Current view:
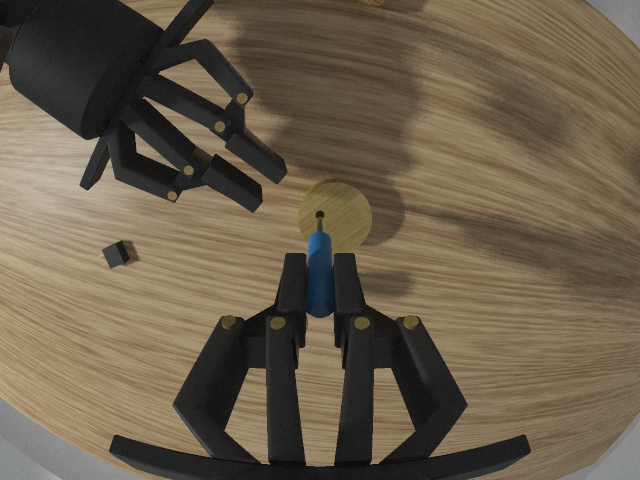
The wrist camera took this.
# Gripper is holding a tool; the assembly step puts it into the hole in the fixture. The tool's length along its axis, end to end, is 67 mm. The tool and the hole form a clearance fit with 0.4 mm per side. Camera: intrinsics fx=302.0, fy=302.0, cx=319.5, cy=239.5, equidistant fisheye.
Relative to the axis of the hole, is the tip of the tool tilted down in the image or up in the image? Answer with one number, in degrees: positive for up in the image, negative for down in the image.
15

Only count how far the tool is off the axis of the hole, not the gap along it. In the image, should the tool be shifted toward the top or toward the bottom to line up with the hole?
Toward the bottom

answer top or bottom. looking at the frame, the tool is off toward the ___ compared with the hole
top

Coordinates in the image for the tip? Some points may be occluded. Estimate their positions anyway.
[319, 216]

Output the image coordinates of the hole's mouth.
[319, 214]

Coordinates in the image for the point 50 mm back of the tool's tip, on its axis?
[319, 279]

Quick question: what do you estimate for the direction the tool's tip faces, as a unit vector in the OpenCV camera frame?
[0.00, -0.56, 0.83]

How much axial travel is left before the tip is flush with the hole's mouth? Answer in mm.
Unclear from nearly end-on: probably 11 to 30 mm. A look from the side would help.

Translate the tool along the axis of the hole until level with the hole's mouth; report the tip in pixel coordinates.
[320, 208]
